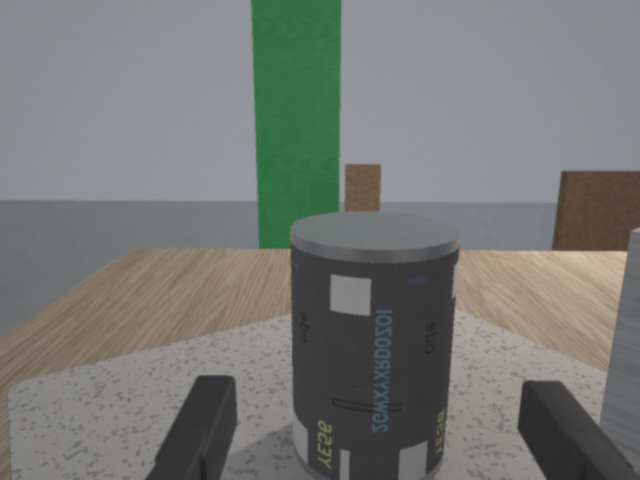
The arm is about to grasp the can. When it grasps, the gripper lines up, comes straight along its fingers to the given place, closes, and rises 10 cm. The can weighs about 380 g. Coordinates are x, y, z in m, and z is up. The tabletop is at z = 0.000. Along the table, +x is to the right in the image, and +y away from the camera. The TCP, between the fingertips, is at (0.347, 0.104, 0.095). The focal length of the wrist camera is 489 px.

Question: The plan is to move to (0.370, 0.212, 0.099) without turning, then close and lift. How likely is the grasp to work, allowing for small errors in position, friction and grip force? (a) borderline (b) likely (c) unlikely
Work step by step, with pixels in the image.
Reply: Open fingertips: (330, 253) and (476, 254)
Their height above the table: 0.099 m
Way in: a finger hits the can at (327, 284).
Answer: c
